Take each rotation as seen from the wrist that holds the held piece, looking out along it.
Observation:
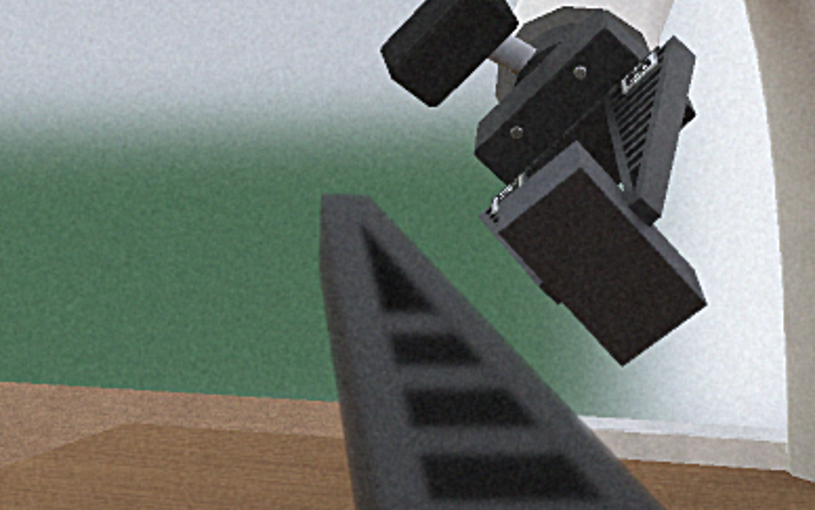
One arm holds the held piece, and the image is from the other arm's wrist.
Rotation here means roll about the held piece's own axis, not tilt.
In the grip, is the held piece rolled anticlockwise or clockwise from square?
Anticlockwise
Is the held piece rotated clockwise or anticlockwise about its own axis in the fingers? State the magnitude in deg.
Anticlockwise, 4°
